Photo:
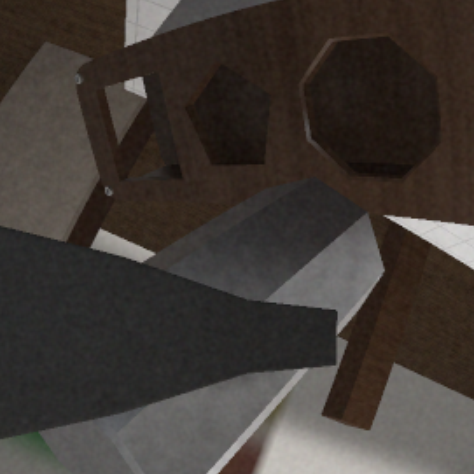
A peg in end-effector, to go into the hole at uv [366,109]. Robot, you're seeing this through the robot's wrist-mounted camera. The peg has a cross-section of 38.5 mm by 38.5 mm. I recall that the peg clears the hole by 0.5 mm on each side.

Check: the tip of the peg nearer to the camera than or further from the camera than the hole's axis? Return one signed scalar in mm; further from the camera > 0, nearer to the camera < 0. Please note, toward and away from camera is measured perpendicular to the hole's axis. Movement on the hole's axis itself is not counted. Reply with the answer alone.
+24

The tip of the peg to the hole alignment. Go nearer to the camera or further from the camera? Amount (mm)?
Nearer, 24 mm

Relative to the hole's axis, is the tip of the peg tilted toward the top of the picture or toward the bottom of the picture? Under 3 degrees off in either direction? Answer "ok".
ok

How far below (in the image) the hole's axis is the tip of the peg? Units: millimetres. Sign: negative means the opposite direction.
+26

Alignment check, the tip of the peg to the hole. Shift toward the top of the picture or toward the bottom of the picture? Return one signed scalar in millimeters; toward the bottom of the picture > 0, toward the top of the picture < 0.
-26

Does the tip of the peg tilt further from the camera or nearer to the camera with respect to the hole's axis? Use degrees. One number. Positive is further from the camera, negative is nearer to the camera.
+2

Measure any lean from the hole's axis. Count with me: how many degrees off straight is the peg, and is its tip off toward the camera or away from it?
2 degrees, away from the camera.
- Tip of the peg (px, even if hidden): (314, 247)
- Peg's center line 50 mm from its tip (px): (193, 351)
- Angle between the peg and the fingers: 33 degrees
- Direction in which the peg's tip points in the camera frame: [0.53, -0.53, 0.66]
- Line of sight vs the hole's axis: 28 degrees
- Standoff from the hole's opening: 20 mm
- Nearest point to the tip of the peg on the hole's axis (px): (329, 122)
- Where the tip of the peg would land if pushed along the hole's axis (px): (349, 221)
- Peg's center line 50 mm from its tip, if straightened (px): (185, 348)
